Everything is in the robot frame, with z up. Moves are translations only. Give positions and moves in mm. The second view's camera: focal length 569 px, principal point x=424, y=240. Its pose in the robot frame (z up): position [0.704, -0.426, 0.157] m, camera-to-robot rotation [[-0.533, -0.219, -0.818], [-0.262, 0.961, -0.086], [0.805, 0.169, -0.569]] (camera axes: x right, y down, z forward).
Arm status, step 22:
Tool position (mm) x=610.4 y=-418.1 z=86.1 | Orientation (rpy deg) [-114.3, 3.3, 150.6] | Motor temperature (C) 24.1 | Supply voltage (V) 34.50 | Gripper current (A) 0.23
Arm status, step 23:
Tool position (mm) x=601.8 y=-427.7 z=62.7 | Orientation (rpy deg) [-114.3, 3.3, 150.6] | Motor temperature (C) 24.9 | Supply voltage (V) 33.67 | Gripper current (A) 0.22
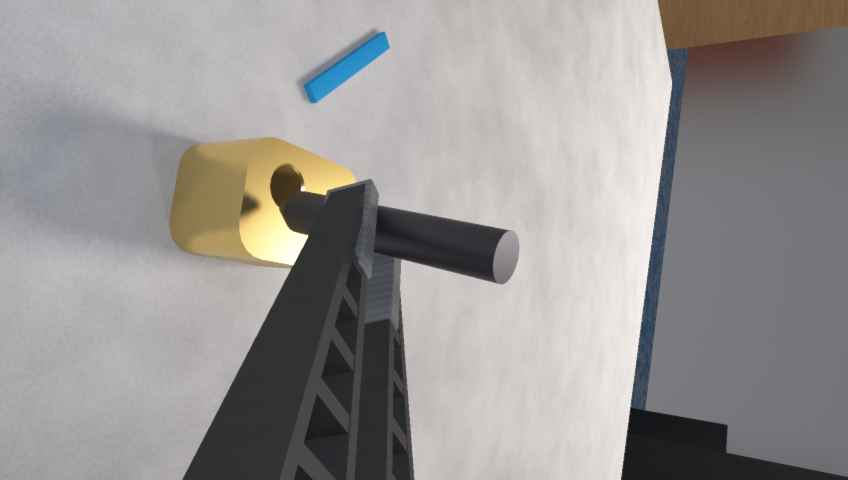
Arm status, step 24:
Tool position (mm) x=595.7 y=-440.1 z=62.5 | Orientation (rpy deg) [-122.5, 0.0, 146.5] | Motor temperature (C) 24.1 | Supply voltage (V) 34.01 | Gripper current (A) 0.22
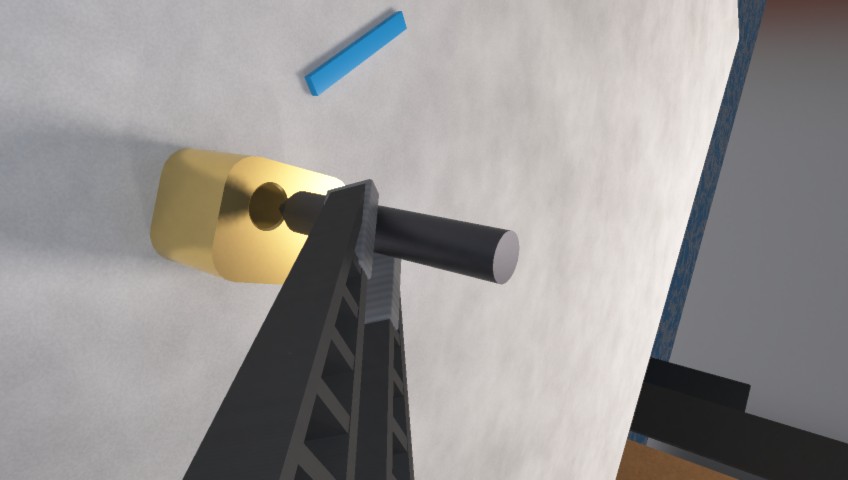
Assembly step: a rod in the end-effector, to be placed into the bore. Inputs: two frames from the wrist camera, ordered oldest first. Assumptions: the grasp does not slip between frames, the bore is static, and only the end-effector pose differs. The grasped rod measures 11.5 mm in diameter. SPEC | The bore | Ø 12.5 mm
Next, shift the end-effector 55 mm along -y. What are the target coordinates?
x=595.7 y=-495.1 z=62.5

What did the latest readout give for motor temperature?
24.1 C

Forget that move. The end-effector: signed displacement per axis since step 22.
x=-14.7 y=-22.0 z=-23.6
